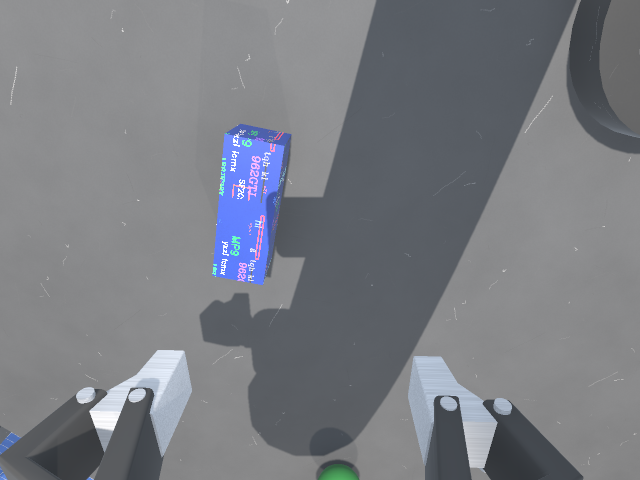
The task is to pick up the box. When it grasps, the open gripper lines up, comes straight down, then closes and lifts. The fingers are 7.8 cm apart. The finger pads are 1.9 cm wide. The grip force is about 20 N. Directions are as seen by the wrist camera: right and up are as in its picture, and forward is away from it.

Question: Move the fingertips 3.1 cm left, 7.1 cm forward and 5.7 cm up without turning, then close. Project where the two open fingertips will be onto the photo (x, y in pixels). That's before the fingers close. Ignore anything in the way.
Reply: (177, 221) and (320, 223)

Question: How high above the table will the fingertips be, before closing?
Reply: 3.2 cm

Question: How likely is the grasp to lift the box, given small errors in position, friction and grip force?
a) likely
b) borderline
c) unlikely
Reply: b
